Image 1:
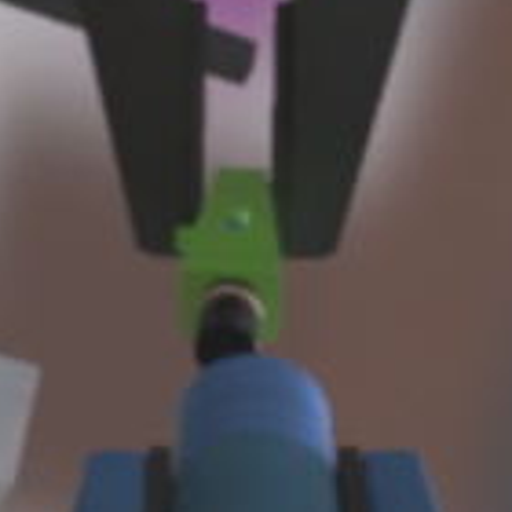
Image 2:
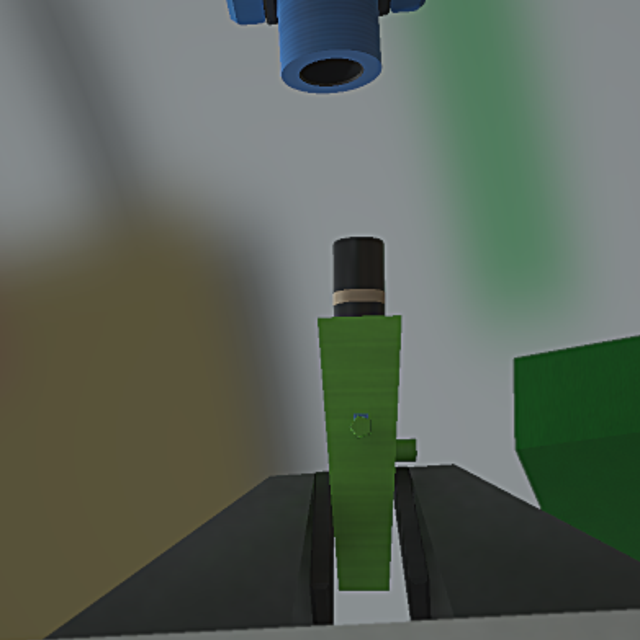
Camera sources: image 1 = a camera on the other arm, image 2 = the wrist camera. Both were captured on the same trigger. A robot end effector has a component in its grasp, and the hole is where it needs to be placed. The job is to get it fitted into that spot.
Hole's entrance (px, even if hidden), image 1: (252, 420)
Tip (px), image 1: (225, 352)
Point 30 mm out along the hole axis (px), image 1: (248, 268)
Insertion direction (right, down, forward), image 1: [0.00, 0.50, -0.86]
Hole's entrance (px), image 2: (331, 72)
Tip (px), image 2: (358, 242)
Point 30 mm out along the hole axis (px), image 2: (344, 299)
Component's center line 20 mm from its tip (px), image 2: (360, 389)
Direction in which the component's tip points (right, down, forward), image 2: [-0.01, -1.00, 0.03]
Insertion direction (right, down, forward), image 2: [-0.05, -1.00, 0.05]
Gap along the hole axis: 21.3 mm
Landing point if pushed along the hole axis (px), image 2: (349, 88)
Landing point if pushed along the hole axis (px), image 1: (224, 471)

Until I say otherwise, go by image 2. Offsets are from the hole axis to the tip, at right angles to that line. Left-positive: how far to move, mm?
2.3 mm

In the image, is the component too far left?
No

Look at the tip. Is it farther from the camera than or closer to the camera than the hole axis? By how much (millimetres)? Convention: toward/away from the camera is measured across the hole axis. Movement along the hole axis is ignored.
5.5 mm farther

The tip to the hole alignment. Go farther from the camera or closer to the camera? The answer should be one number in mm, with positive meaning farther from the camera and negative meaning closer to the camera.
-5.5
